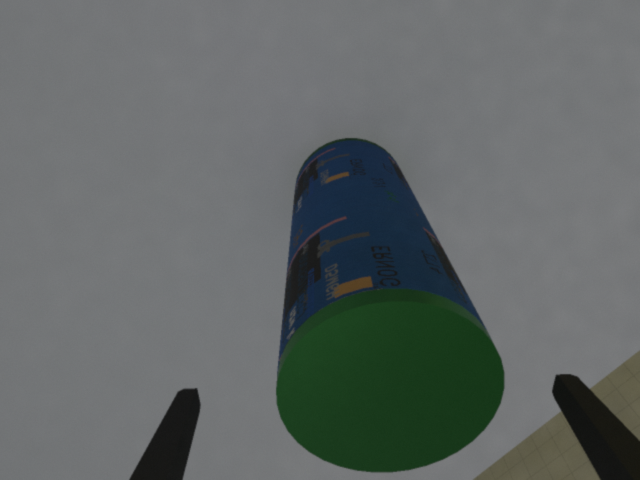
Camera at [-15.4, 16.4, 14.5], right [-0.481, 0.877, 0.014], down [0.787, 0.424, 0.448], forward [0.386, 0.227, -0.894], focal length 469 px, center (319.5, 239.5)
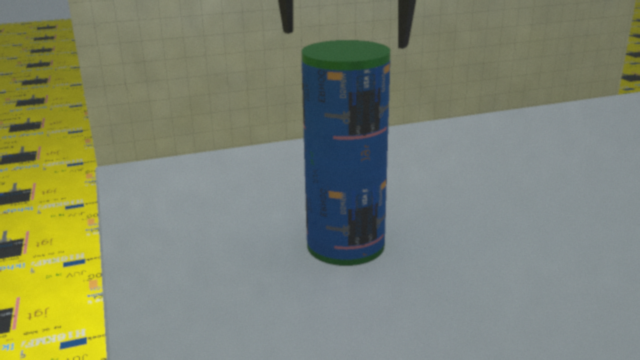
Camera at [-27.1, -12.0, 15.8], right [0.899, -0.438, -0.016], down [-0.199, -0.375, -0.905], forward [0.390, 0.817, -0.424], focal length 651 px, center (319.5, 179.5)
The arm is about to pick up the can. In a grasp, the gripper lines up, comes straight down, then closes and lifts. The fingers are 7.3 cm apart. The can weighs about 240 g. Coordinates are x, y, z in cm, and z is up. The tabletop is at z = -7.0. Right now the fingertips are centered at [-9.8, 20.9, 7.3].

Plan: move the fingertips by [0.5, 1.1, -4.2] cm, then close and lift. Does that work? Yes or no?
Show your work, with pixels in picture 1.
Open fingertips: [256, 314] and [503, 305]
Their height above the table: 10.1 cm
Way in: clear.
The fingers overlap it by 3.3 cm from their tips.
Width at the pads: 5.2 cm
Once gripped, the pads press on it head-on.
Weight: about 240 g
Center of mass: [362, 257], 0.1 cm horizontally from the middle of where it's gripped
The pads can hold that.
Answer: Yes

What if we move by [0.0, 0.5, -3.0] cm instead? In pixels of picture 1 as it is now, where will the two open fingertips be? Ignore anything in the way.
[241, 318] and [516, 308]

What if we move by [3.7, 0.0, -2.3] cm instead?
[166, 422] and [426, 412]

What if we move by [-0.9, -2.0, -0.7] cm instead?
[133, 307] and [494, 293]

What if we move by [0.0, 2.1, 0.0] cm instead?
[289, 430] and [627, 417]
